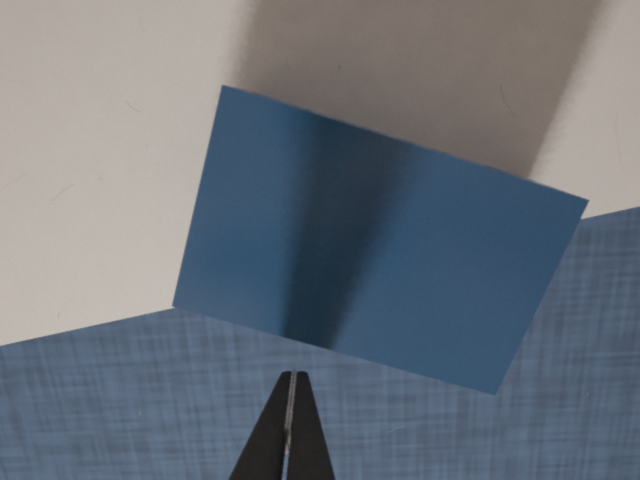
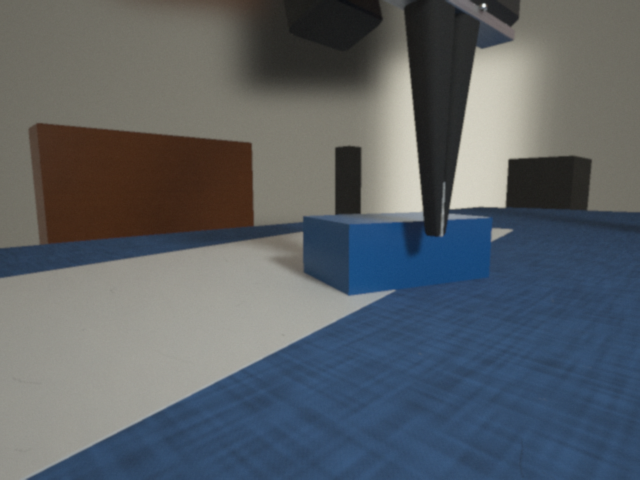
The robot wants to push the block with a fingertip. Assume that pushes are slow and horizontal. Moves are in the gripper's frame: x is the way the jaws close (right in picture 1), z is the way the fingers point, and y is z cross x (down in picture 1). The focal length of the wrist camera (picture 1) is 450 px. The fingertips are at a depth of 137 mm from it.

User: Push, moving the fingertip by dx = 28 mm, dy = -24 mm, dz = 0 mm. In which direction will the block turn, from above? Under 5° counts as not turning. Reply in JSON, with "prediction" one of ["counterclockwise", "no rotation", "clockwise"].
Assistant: {"prediction": "counterclockwise"}

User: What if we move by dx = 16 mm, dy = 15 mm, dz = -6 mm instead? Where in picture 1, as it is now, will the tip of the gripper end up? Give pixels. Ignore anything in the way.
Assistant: (347, 434)

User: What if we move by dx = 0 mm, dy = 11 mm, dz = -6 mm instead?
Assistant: (294, 424)
